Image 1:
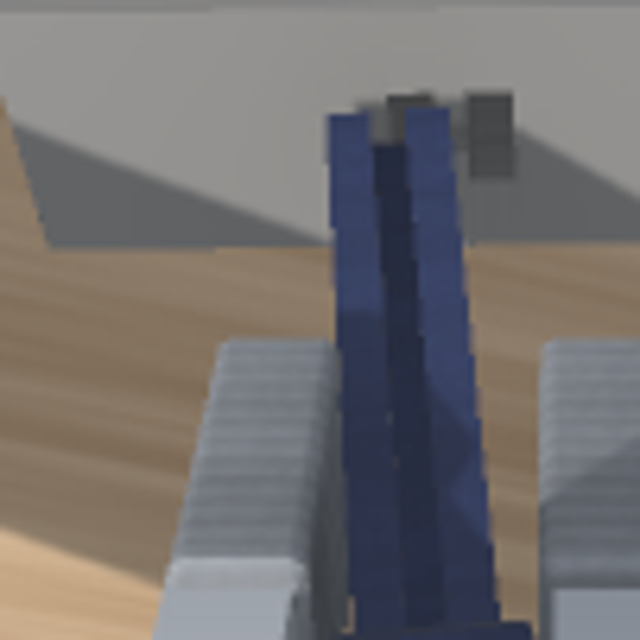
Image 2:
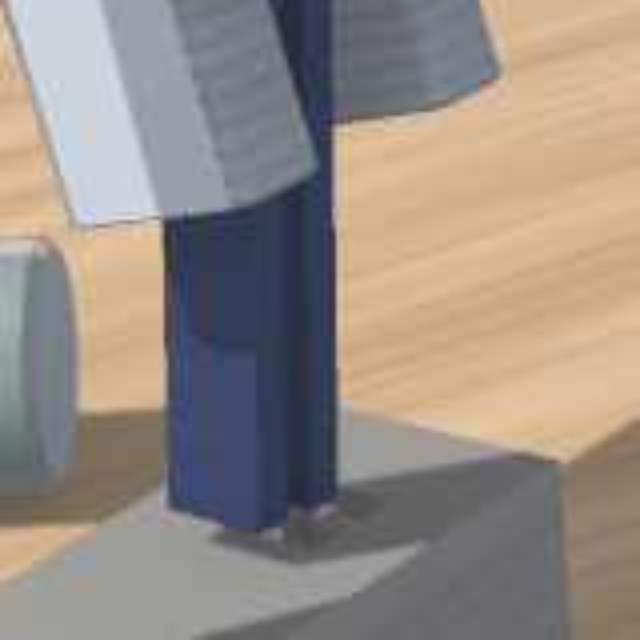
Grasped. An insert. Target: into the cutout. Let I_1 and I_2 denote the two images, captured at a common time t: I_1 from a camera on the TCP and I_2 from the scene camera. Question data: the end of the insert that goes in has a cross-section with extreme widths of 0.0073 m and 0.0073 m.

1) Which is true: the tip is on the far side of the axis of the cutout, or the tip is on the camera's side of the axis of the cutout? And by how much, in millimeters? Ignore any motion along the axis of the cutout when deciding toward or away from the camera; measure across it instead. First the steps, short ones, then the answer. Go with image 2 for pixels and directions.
Image 2: tip at (253, 505), cutout at (305, 513)
Image 1: tip at (390, 152), cutout at (452, 138)
Let g be the gap along the axis, d the offset away from image 2's camera, and s the offset to the right in image 2
s ≈ -3.1 mm
In image 2 it looks 0.8 mm out along the axis: 0.91 g + 0.42 d = 0.8
In image 1 it looks 1.0 mm out along the axis: 0.7 g - 0.53 d + 0.49 s = 1.0
Solving: g = 1.9 mm, d = -2.2 mm
Answer: 2.2 mm to the camera's side

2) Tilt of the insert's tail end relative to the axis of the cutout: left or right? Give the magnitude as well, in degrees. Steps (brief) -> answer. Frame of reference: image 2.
Tip at (253, 505)
10 mm back along its center line: (251, 348)
If it were straight, that would be at (239, 353)
The difference has a component of 11.6 px right
At about 16.62 px/mm, that's 11.6 / 16.62 = 0.7 mm
Its tail end leans asin(0.7 / 10) = 4° that way, so its tip points left
Answer: 4° right

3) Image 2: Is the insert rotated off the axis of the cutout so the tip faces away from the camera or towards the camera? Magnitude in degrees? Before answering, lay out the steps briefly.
If it were straight, the insert would be seen about 65° from end-on
It's seen about 70° from end-on
Its tail end leans 70 - 65 = 5° away from the camera, so its tip points towards the camera
Answer: 5° towards
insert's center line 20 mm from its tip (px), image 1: (409, 405)
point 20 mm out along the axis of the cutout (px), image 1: (441, 388)
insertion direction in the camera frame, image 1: [0.00, -0.79, 0.61]
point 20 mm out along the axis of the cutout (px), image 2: (278, 210)
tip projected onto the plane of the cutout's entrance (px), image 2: (256, 534)
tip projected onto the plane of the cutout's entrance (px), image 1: (391, 130)
